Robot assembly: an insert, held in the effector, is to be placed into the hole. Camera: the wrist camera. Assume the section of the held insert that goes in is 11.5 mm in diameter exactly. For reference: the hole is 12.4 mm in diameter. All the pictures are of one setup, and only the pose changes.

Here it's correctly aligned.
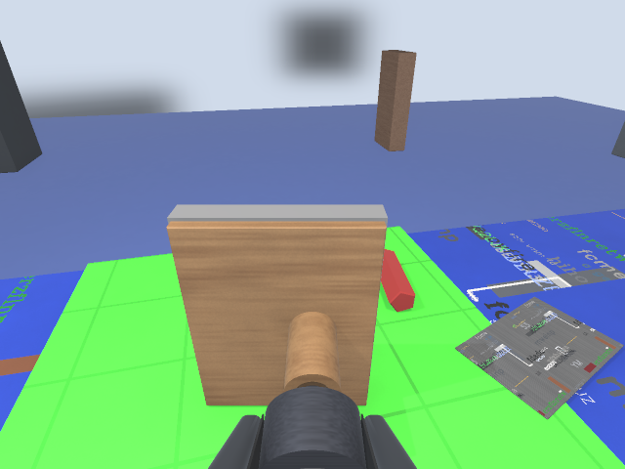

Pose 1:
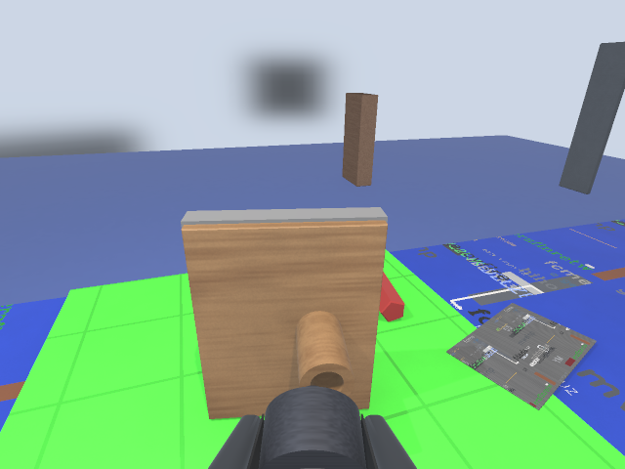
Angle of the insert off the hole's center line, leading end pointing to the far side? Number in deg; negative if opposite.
-5
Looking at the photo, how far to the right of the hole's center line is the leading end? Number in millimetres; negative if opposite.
-5.6
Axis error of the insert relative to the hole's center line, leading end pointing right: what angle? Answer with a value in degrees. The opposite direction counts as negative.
6

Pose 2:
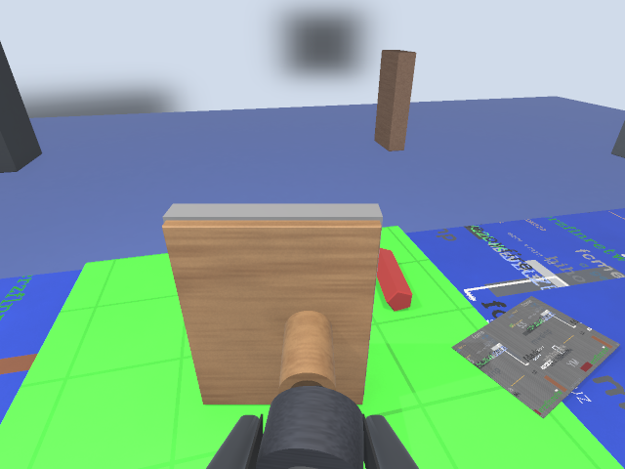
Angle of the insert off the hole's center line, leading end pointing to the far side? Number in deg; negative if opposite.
0
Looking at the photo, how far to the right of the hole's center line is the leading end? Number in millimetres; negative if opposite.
4.0
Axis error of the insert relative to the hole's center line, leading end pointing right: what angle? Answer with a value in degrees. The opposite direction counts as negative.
7

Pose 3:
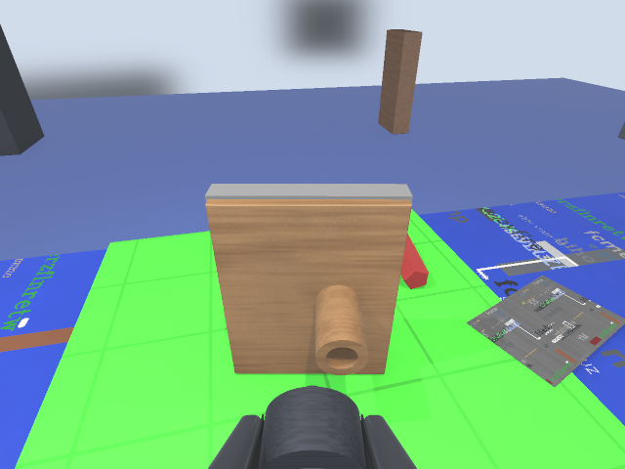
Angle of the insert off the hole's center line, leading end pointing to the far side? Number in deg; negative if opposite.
3
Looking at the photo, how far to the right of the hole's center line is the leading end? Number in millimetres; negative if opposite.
-11.4
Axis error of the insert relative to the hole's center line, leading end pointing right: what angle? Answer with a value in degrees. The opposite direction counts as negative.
0

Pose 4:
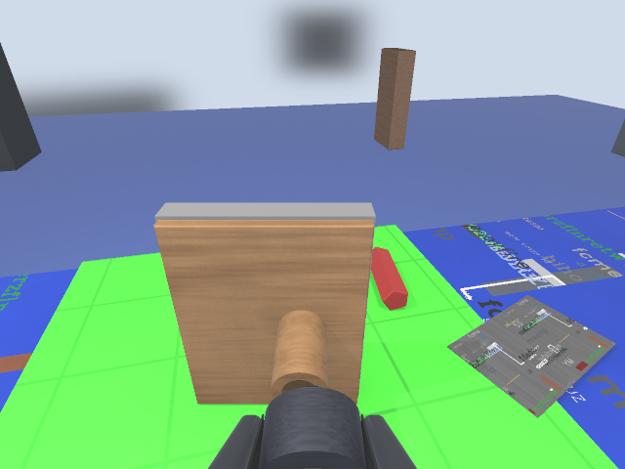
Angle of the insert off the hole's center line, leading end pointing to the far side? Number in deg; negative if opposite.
0
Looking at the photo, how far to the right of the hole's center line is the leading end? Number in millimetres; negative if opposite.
4.5
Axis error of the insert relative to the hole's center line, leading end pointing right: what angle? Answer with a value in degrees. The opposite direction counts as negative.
0

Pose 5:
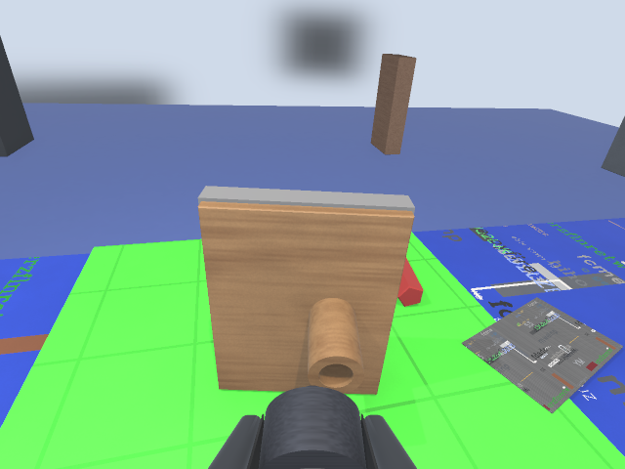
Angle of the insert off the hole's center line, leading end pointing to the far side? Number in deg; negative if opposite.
0
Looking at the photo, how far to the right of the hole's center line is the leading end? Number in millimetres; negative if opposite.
-8.6
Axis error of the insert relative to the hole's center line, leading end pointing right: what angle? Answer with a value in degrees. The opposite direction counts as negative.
0

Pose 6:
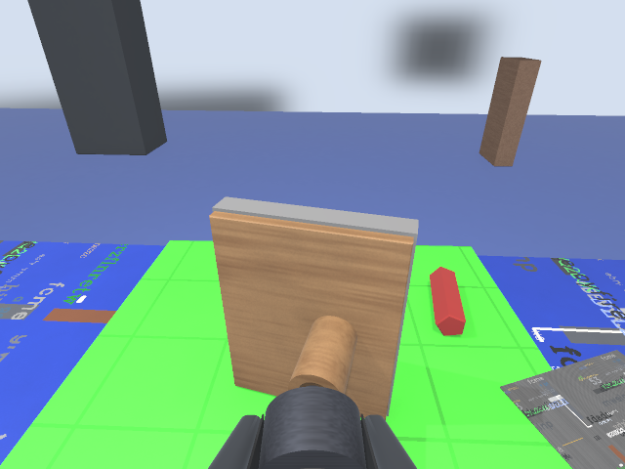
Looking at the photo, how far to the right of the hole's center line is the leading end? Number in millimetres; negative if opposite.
-0.9
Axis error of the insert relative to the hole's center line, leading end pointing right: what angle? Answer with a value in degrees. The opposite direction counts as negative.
-15
